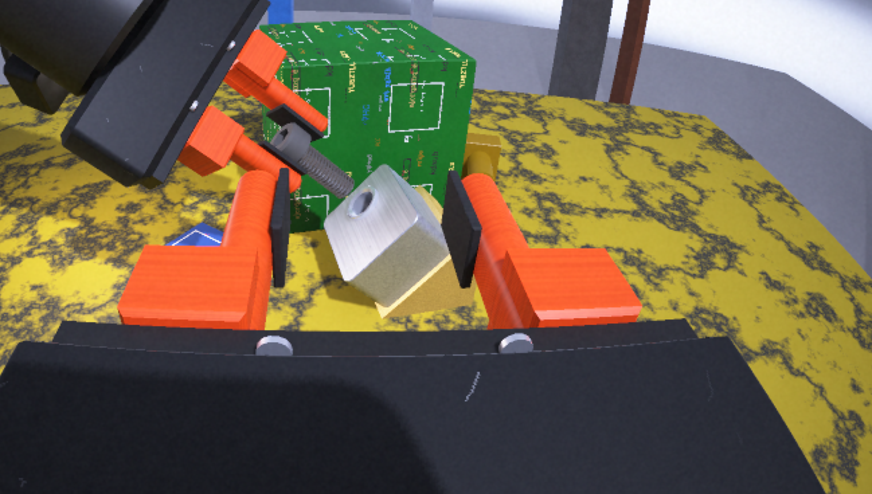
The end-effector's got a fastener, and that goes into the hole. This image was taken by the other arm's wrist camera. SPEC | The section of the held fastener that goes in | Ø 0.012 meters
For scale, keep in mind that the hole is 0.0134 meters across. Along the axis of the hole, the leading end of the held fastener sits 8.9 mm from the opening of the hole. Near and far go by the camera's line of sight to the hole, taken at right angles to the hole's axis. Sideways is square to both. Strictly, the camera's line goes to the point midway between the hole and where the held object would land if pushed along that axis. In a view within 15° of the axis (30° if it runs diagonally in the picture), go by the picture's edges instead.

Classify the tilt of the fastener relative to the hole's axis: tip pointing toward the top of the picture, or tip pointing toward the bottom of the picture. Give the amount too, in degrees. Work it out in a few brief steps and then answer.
Tip at (346, 188)
30 mm back along its center line: (301, 153)
If it were straight, that would be at (301, 153)
The difference has a component of 0.6 px toward the bottom of the picture
At about 2.17 px/mm, that's 0.6 / 2.17 = 0.3 mm
Its back end leans asin(0.3 / 30) = 1° that way, so its tip points toward the top of the picture
Final answer: 1 degree up
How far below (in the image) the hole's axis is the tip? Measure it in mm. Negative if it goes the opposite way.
-0.4
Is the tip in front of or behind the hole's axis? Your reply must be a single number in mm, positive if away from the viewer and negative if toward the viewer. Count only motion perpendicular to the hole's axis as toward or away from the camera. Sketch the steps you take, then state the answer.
Tip at (346, 188), hole at (360, 201)
Gap along the axis ≈ 8.9 mm
Pushed straight in, it lands at (358, 198)
Its miss has a component of 4.0 px away from the viewer
Scale that way ≈ 1.08 px/mm
Offset = 4.0 / 1.08 = 3.7 mm
Final answer: 3.7
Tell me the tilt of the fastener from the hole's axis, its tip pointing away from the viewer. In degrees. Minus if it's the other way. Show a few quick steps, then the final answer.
If it were straight, the fastener would be seen about 60° from end-on
It's seen about 61° from end-on
Its back end leans 61 - 60 = 1° away from the viewer, so its tip points toward the viewer
Final answer: -1
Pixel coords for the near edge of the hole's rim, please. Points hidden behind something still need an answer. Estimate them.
(366, 206)
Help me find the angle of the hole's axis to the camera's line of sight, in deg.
58
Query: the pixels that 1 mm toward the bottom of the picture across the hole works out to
2.0
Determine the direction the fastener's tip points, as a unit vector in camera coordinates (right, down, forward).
[0.70, 0.51, 0.49]
